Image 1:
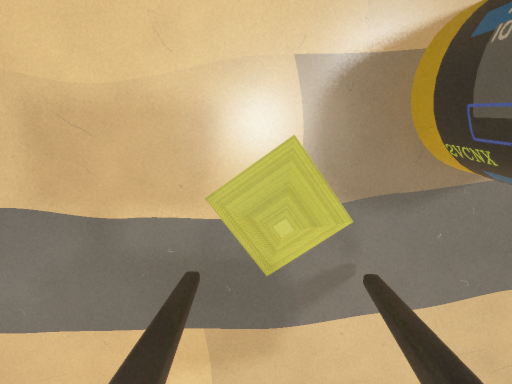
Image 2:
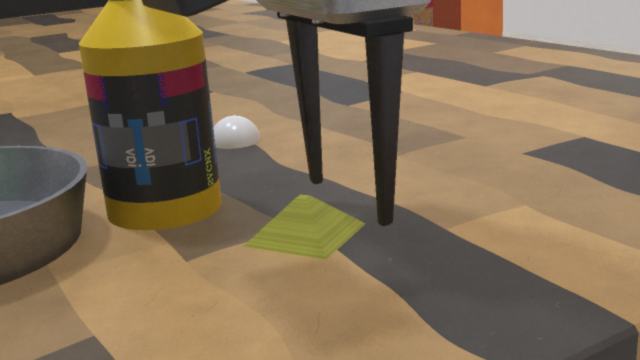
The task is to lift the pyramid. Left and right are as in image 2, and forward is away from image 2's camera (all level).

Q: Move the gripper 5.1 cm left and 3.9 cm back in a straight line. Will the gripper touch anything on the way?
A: No
